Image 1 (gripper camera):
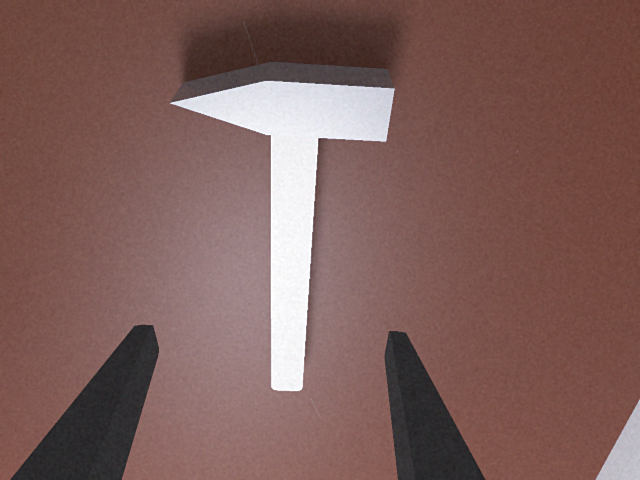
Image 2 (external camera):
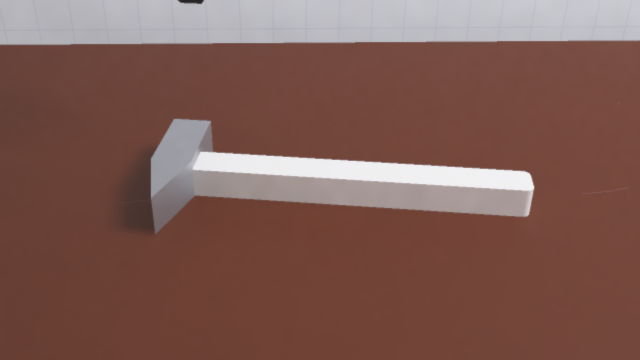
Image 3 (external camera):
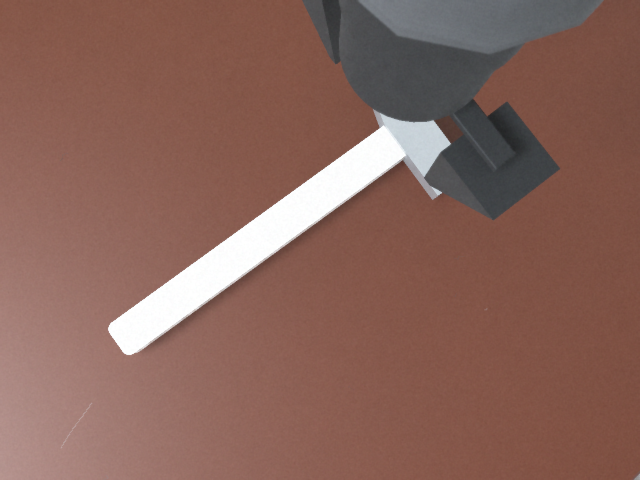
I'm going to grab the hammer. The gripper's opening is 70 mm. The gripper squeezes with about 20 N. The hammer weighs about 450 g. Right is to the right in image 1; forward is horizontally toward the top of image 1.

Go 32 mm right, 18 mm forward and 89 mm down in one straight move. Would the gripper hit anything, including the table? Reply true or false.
false
